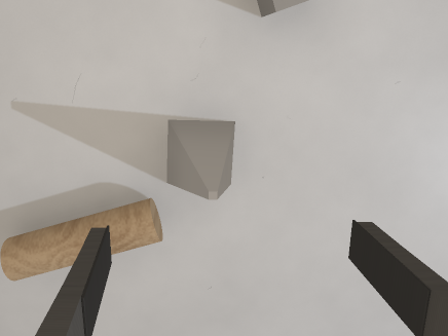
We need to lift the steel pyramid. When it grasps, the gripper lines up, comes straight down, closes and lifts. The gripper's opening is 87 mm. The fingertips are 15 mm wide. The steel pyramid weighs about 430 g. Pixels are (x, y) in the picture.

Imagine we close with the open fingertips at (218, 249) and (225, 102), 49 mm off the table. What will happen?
It's held firmly, and lifts cleanly.
